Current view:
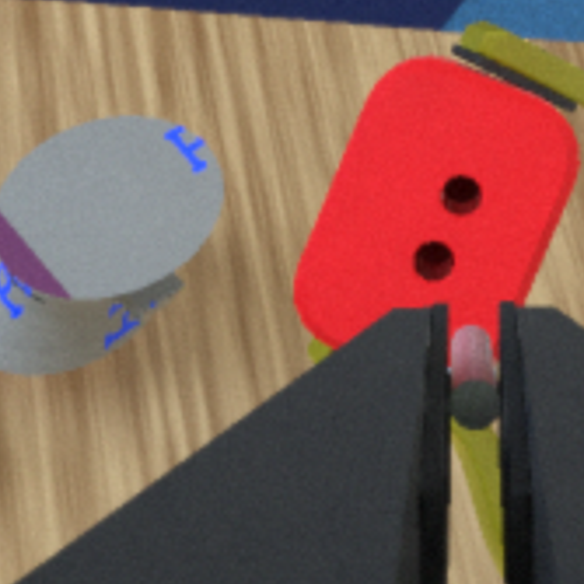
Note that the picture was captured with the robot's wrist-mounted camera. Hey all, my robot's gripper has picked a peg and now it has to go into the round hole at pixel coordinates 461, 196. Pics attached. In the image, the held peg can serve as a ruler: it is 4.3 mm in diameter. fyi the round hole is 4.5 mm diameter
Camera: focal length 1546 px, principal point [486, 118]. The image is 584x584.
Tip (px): [471, 345]
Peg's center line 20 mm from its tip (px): [473, 375]
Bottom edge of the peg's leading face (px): [471, 365]
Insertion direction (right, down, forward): [-0.01, -0.07, 1.00]
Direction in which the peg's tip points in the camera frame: [-0.02, 0.01, 1.00]
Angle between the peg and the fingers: 12°
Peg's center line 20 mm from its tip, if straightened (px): [471, 391]
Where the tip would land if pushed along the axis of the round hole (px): [470, 330]
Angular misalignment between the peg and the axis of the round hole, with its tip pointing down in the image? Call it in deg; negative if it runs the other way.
4
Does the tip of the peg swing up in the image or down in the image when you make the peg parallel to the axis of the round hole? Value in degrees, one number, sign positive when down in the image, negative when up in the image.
-4
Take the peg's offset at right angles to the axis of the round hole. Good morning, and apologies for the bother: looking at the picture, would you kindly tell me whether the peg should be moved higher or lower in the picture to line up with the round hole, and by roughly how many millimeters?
Higher, by 15.0 mm
